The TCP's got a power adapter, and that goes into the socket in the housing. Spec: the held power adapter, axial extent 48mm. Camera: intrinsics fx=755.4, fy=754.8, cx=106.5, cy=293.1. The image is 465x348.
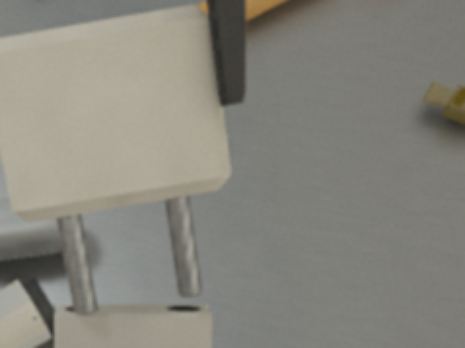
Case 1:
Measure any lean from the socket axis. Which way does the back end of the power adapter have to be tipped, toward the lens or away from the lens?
Away from the lens
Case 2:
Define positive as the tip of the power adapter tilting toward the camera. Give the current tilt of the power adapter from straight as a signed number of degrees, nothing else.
-4
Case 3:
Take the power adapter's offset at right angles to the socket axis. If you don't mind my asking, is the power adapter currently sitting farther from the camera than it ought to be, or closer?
closer
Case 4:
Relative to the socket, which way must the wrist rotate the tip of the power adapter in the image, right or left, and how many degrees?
Left, 9 degrees
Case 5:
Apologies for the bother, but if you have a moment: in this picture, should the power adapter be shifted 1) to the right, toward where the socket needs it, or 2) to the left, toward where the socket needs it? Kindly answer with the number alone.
2
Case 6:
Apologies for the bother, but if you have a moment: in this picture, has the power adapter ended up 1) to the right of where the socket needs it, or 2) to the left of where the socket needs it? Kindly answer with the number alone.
1
